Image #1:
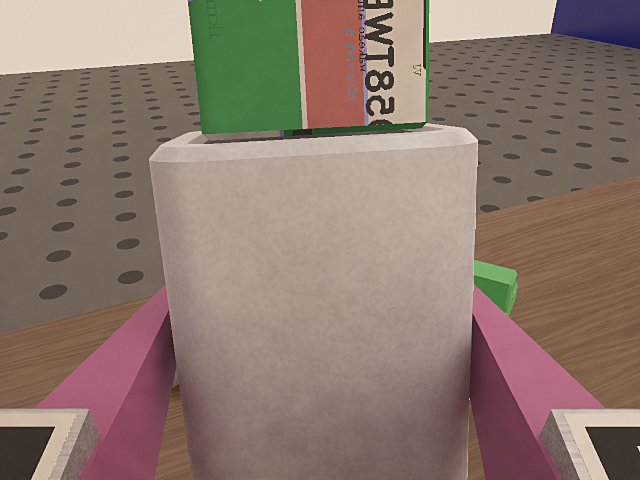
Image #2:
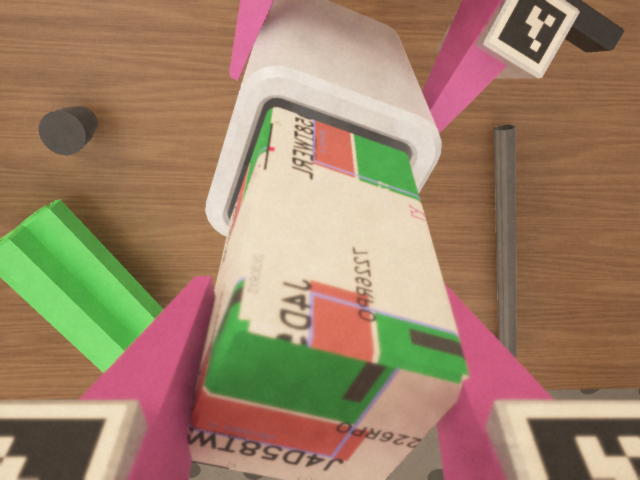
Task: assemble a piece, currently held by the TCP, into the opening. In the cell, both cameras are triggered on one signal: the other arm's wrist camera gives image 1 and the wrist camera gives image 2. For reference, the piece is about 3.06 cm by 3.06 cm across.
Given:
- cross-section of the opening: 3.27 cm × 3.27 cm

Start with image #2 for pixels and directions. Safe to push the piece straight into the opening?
Yes. It's lined up and straight, so guide it straight in.

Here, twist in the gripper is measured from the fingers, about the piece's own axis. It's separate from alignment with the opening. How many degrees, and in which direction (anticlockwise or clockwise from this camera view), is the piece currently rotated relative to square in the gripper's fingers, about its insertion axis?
21°, clockwise

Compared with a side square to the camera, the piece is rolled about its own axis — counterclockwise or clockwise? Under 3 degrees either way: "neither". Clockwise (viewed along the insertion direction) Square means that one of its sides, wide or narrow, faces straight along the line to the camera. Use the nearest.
Clockwise
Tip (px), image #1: (308, 129)
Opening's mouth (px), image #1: (308, 130)
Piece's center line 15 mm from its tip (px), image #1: (302, 28)
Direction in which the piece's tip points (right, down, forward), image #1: [0.05, 0.96, 0.26]
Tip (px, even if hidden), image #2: (316, 189)
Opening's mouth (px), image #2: (316, 188)
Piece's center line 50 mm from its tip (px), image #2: (315, 380)
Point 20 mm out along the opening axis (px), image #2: (315, 245)
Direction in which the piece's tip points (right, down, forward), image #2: [0.00, -0.62, 0.79]
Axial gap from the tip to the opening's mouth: 0 mm
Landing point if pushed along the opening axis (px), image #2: (316, 188)
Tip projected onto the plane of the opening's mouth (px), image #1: (308, 130)
